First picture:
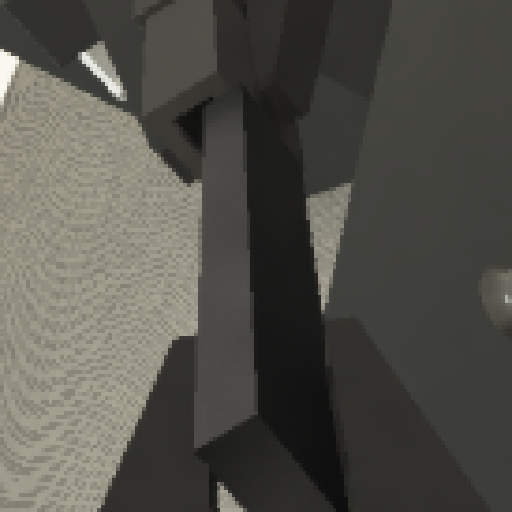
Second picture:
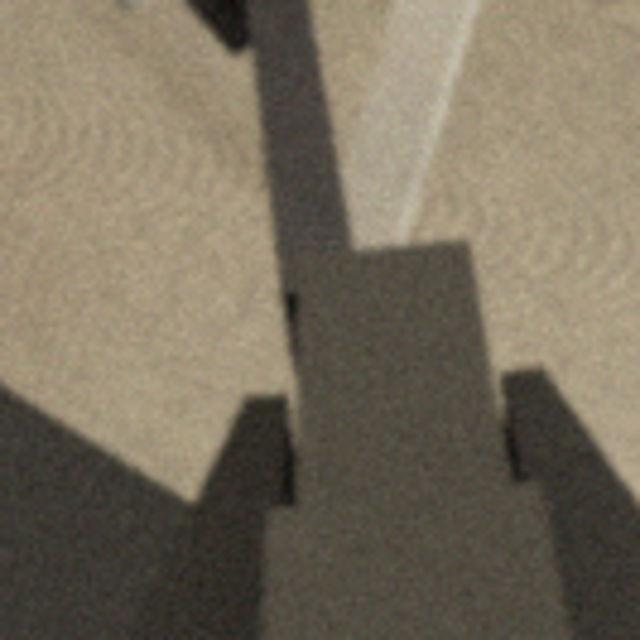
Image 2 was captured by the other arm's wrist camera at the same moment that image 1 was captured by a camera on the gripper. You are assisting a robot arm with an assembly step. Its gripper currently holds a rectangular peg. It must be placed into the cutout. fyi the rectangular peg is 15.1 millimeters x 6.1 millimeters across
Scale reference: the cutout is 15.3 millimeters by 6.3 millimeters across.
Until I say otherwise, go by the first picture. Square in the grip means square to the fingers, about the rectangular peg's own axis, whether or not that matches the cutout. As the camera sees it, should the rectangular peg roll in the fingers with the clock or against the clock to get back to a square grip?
with the clock
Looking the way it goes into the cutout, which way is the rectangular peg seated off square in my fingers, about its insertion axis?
Counterclockwise
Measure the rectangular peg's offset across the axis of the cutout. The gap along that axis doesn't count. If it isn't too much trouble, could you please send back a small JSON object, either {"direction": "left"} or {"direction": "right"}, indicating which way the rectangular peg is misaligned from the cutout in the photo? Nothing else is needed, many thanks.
{"direction": "right"}
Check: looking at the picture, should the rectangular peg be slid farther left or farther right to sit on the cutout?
Farther left
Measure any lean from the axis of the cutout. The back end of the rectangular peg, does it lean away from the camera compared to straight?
No
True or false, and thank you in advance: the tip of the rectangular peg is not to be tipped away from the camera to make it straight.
True
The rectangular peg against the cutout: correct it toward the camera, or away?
away
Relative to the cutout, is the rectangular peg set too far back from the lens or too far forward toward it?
Too far forward toward the lens, 2.6 mm.
